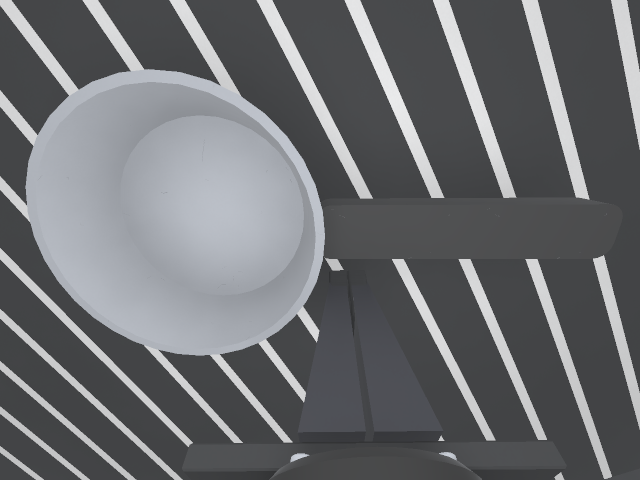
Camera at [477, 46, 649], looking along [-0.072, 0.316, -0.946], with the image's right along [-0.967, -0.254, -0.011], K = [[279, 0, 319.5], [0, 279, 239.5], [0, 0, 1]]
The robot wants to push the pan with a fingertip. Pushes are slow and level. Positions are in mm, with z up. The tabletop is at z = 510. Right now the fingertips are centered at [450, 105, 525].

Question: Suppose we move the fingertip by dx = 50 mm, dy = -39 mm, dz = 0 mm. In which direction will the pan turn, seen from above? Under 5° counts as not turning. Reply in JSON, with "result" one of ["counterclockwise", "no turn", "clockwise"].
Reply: {"result": "counterclockwise"}
